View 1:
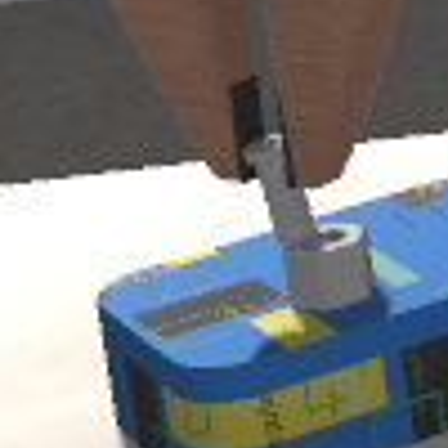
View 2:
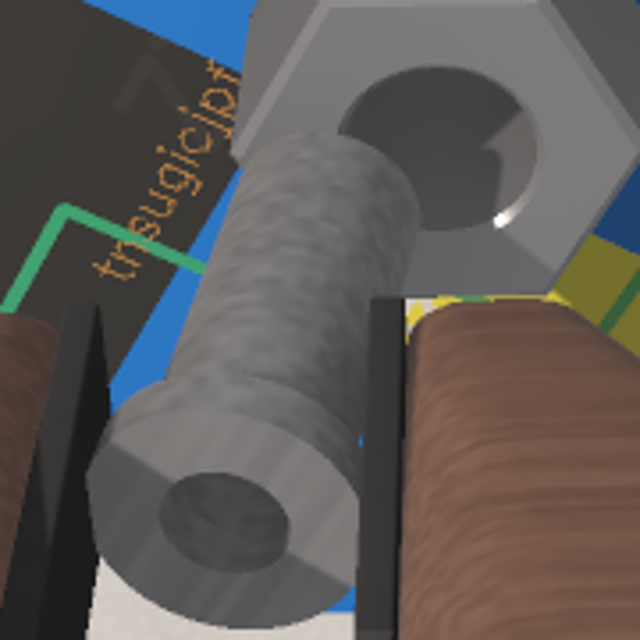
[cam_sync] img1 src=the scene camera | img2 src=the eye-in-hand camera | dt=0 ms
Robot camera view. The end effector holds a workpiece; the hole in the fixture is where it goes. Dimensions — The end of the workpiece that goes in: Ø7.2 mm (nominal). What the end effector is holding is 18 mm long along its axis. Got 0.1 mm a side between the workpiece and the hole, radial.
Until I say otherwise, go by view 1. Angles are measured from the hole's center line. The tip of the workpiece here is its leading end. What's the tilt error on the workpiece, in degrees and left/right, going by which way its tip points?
7° right
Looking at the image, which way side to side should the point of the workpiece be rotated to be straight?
Left
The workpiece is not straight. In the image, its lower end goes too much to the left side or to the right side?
right
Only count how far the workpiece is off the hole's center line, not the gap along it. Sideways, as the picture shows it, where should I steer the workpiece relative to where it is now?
Further right
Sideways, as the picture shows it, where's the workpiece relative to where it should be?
Too far left
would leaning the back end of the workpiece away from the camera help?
no
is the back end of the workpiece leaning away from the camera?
yes
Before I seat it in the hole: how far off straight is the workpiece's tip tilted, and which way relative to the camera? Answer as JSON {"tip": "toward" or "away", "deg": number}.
{"tip": "toward", "deg": 4}
